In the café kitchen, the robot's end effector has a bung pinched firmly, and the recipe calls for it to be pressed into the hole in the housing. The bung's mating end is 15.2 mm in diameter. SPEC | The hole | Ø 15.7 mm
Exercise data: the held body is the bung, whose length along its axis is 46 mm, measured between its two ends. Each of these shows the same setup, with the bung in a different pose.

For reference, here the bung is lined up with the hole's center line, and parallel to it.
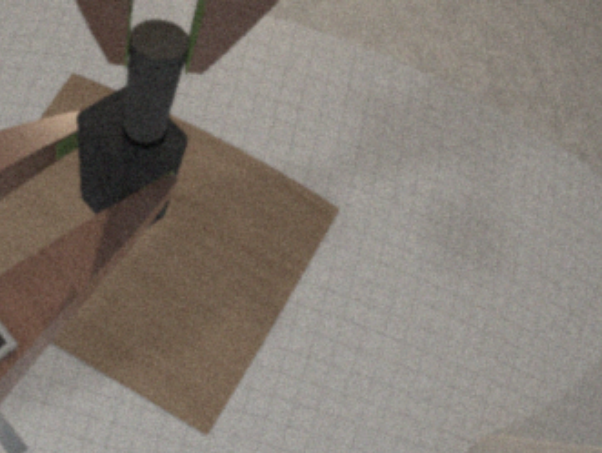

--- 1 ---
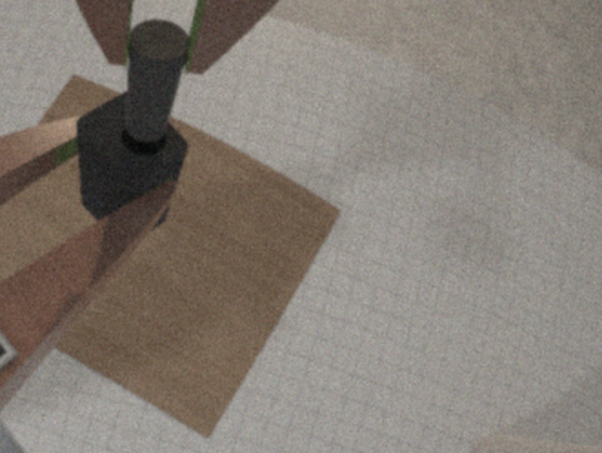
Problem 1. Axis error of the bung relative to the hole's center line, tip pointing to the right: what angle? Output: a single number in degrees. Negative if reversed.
0.4
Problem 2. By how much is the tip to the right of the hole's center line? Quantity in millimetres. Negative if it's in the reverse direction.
0.2
